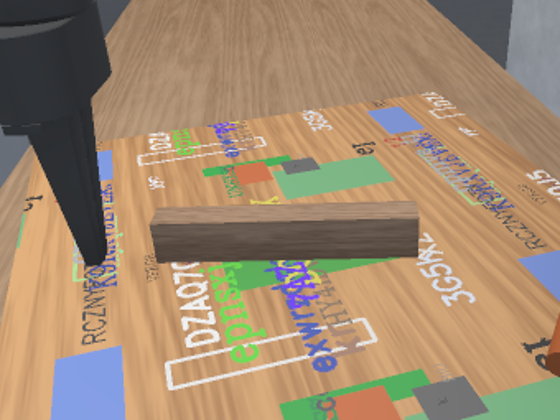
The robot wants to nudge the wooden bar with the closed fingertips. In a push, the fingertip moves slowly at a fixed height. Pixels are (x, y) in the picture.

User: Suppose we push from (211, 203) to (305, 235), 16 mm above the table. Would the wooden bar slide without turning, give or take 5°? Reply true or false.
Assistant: true
